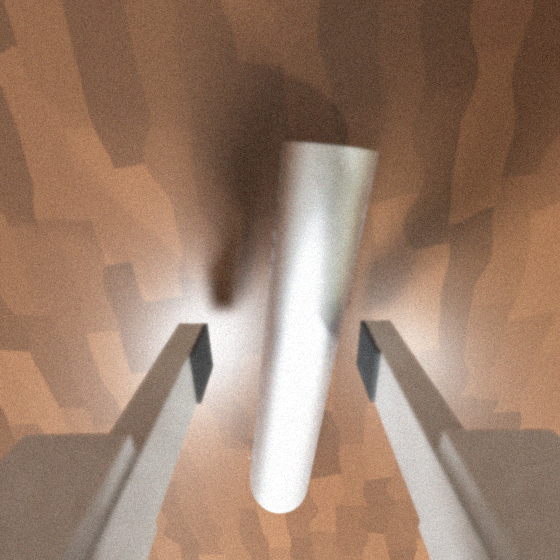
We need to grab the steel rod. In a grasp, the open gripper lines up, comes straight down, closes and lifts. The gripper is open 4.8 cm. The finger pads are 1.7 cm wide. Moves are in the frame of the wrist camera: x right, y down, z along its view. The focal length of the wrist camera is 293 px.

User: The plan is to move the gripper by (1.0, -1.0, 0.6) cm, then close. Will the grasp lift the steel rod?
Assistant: Yes.
